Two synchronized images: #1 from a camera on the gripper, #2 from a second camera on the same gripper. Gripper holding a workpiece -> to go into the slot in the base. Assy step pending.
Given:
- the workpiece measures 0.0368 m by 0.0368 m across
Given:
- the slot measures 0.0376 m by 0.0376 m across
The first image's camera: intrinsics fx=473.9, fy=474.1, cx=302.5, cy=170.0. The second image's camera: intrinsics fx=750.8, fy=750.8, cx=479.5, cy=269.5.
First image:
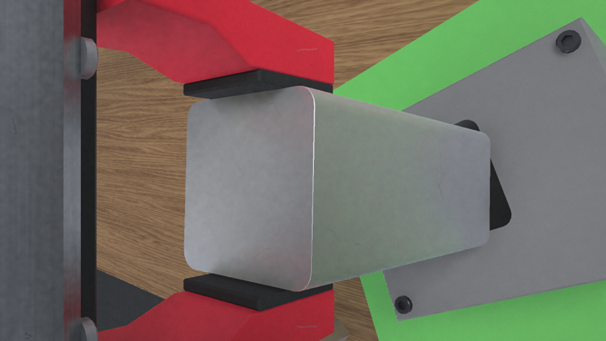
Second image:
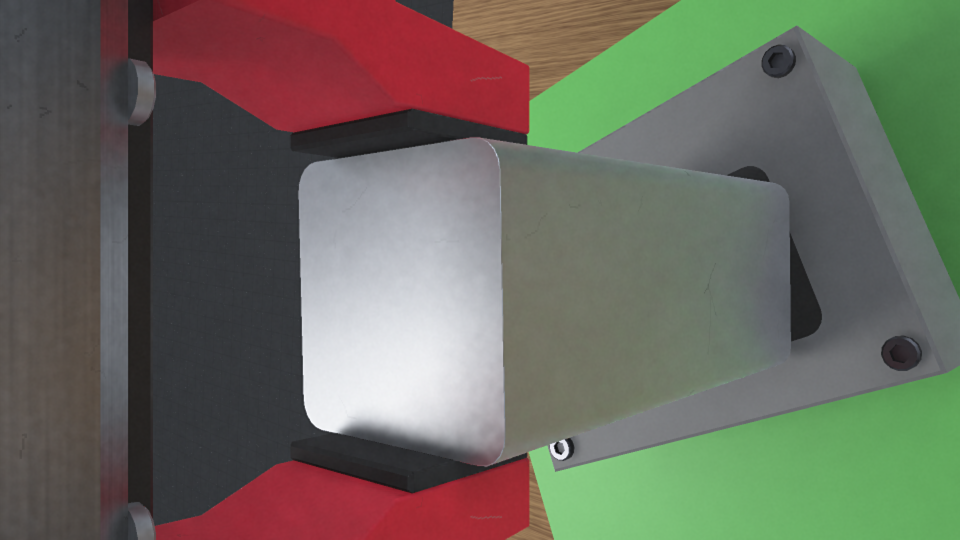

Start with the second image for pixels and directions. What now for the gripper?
Twist the workpiece 21° counterclockwise, as seen from its back end. Then slide it straight in.
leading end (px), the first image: (435, 187)
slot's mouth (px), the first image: (442, 187)
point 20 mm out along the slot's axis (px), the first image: (415, 188)
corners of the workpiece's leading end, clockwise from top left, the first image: (388, 136), (490, 131), (489, 247), (386, 236)
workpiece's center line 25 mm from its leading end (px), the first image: (399, 187)
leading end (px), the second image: (701, 274)
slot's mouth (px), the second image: (711, 274)
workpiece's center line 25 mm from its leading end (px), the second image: (643, 278)
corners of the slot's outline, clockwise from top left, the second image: (614, 229), (760, 158), (829, 329), (666, 380)
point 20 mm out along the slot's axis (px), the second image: (668, 275)
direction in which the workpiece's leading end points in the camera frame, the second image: [0.66, -0.03, 0.75]
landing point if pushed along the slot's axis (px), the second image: (712, 274)
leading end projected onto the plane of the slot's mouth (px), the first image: (442, 187)
